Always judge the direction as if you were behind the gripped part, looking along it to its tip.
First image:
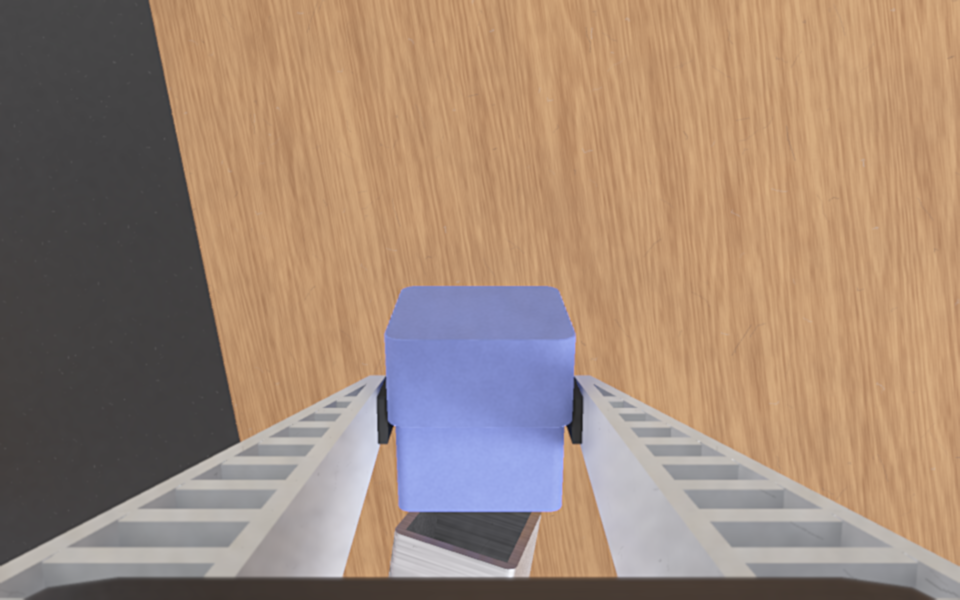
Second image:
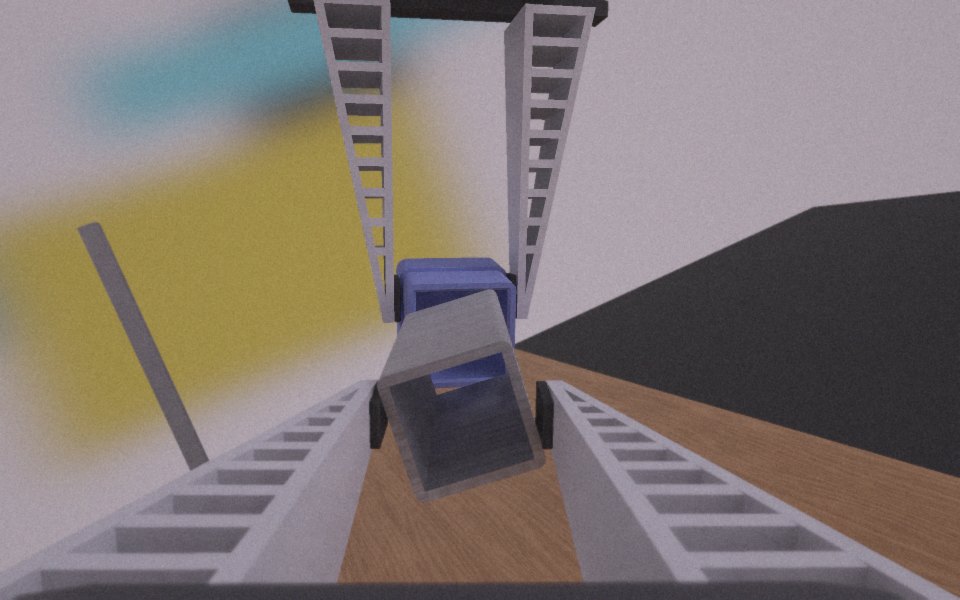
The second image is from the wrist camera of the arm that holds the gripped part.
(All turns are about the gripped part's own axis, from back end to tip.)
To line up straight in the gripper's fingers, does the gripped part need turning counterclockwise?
No
